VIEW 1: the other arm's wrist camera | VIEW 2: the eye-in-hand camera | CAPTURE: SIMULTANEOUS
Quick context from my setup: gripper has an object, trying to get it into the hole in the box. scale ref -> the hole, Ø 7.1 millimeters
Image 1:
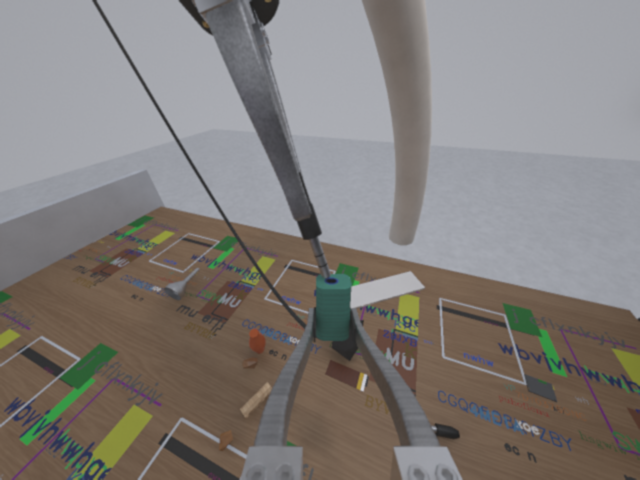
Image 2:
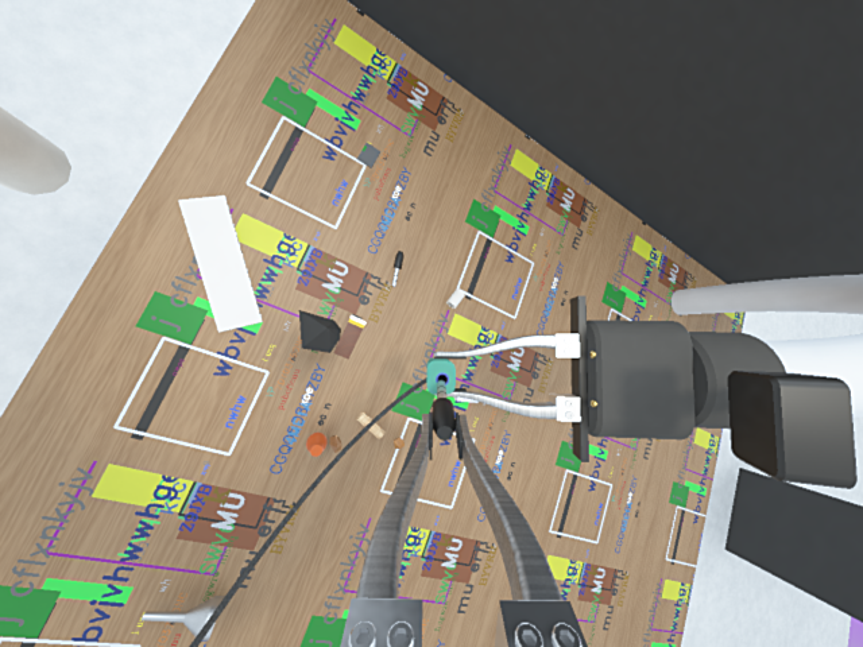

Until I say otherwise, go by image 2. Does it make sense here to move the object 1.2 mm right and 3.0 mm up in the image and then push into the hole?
Not yet. Swing the object's back end 18° up in the image, pivoting on its tip. Then make that move, and guide it straight in.
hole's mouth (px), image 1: (331, 280)
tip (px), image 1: (326, 276)
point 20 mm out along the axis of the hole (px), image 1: (332, 253)
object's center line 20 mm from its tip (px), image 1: (317, 250)
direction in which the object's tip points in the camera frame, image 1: [0.31, 0.90, 0.30]
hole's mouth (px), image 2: (442, 379)
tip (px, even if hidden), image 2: (441, 384)
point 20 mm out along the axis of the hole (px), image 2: (444, 383)
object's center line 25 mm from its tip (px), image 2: (442, 402)
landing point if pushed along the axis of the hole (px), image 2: (440, 383)
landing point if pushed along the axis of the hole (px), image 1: (326, 280)
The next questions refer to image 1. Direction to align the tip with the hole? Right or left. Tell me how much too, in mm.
right, 3.1 mm
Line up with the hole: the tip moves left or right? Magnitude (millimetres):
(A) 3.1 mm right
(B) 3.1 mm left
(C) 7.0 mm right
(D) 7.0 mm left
A
